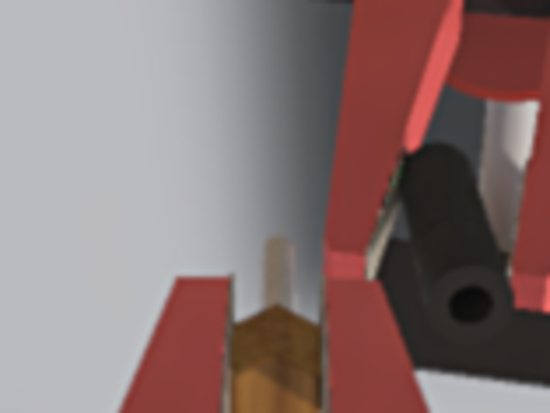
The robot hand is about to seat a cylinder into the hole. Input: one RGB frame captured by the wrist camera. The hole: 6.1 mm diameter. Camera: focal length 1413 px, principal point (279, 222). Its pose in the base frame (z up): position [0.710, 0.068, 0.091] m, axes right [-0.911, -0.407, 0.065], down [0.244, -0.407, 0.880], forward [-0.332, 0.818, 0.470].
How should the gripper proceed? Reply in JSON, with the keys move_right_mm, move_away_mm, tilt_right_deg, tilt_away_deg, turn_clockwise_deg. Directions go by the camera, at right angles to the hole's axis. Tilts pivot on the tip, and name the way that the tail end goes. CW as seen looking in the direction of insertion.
{"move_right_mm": 24.0, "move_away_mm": 13.5, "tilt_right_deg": 2, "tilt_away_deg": -1, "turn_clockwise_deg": 0}
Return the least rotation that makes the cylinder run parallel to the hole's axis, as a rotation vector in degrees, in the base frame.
[1, 1, -2]
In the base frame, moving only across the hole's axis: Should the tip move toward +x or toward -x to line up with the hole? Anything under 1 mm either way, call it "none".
-x
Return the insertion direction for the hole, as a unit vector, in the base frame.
[-0.39, 0.92, 0.01]
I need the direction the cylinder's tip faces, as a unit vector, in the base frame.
[-0.42, 0.91, -0.02]
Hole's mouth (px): (470, 305)
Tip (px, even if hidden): (277, 249)
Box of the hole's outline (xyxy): [448, 285, 493, 324]
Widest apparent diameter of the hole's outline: 46 px
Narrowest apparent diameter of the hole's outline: 38 px
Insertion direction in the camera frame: [-0.02, -0.46, 0.89]
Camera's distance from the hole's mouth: 19.2 cm
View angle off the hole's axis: 32 deg
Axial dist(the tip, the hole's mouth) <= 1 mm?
Yes
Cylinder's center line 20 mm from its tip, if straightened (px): (281, 330)
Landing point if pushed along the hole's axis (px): (277, 248)
